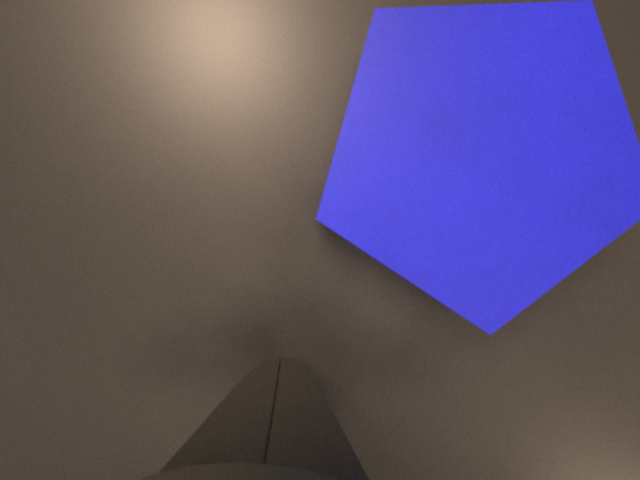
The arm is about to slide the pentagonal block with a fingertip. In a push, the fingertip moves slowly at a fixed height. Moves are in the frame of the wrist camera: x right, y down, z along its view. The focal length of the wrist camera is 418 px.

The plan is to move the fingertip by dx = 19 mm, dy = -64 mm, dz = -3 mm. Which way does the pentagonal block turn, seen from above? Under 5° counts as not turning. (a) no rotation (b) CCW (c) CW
c

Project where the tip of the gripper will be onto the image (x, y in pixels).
(345, 149)

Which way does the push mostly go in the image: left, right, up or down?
up
